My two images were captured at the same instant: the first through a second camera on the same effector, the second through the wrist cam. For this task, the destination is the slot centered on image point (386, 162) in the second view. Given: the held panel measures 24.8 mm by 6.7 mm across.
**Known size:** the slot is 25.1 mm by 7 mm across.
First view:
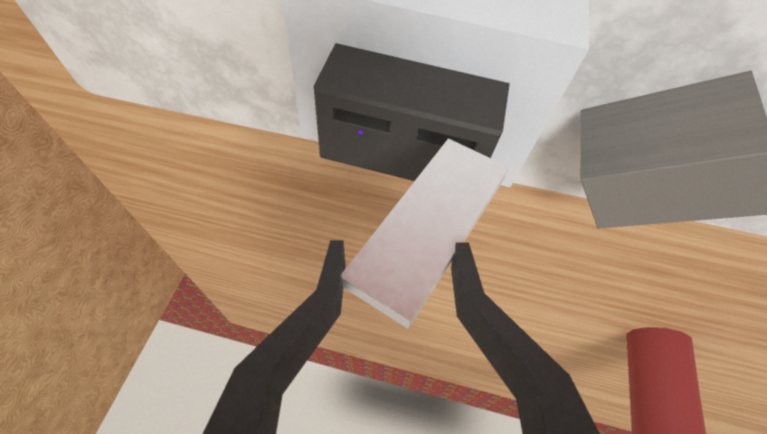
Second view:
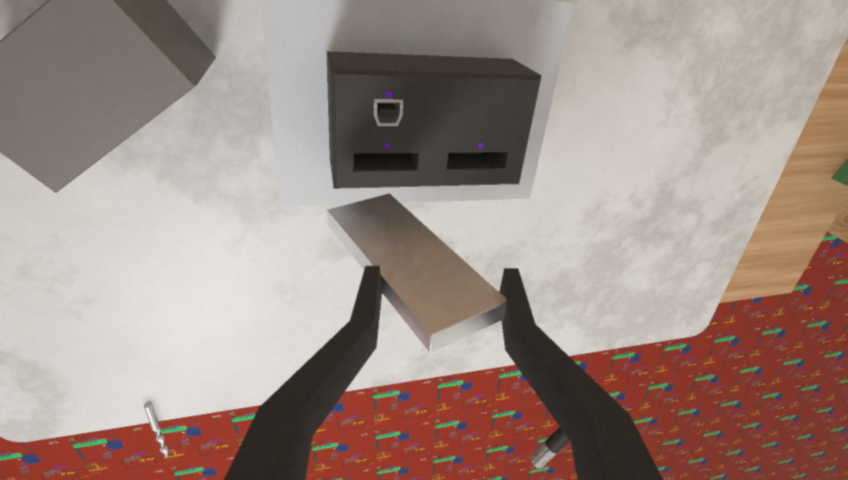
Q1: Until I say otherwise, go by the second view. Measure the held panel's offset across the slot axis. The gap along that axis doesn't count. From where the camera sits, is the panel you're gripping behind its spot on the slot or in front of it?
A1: Behind
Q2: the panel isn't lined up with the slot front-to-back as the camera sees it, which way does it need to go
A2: forward, toward the camera
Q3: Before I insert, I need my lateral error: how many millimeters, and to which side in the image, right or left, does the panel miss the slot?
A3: 14.6 mm, left
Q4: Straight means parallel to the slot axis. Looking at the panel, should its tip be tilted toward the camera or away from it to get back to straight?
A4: away
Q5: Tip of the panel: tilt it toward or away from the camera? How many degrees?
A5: Away, 5.8°
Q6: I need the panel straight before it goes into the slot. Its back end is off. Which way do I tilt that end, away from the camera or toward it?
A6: Toward the camera.
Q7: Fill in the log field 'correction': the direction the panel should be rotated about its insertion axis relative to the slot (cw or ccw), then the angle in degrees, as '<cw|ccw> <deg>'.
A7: cw 3.8
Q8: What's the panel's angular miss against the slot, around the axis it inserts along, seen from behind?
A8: 3.8 degrees counterclockwise
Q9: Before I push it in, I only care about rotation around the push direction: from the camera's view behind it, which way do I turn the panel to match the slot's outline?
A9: Clockwise
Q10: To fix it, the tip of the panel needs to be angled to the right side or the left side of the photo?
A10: It needs to be angled to the right side.
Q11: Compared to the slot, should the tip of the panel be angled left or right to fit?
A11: Right.
